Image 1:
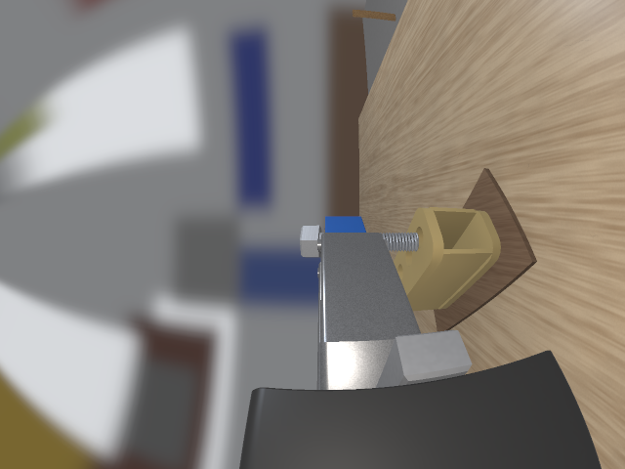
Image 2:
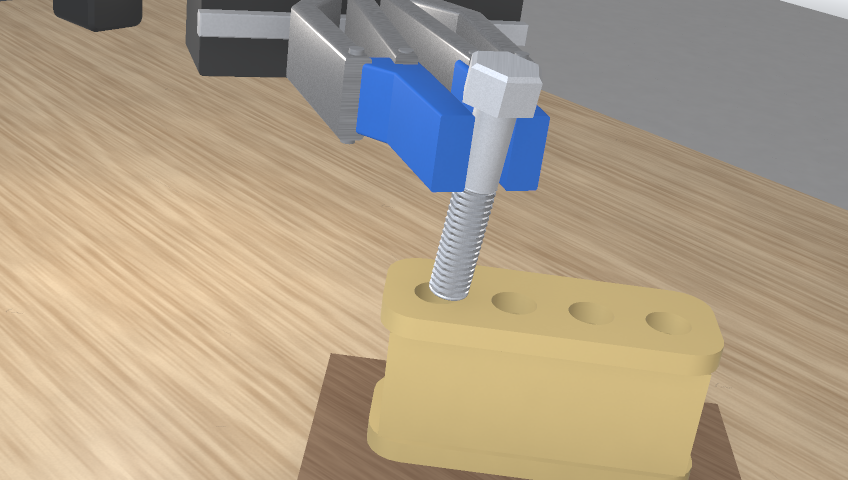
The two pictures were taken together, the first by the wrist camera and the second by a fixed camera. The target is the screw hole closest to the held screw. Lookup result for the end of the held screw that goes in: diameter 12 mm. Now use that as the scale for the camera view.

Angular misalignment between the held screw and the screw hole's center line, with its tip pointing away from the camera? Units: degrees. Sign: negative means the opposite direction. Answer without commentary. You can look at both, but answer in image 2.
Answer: 4

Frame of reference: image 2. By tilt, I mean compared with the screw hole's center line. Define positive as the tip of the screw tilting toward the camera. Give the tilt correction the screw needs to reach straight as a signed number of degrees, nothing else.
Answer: 4

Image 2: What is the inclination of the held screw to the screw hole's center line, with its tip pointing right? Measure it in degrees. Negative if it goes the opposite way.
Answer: -6

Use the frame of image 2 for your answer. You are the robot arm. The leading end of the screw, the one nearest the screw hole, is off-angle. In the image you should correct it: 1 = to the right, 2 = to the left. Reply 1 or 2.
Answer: 1

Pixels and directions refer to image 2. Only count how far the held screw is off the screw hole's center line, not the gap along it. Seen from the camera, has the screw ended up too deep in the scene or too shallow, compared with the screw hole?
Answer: Too deep

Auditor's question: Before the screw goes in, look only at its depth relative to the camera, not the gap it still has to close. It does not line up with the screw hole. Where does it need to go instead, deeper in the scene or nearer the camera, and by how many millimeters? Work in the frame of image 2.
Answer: Nearer the camera, 1.1 mm
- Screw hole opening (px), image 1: (419, 237)
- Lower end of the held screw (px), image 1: (416, 241)
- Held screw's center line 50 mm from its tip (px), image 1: (335, 241)
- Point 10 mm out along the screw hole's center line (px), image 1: (403, 237)
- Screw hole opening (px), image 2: (437, 292)
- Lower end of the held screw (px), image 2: (448, 290)
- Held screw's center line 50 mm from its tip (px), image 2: (489, 134)
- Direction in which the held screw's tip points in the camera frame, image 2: [-0.21, 0.85, 0.48]
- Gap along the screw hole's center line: 0.8 mm
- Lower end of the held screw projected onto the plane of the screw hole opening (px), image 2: (447, 292)
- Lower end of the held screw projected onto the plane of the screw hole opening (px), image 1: (417, 241)
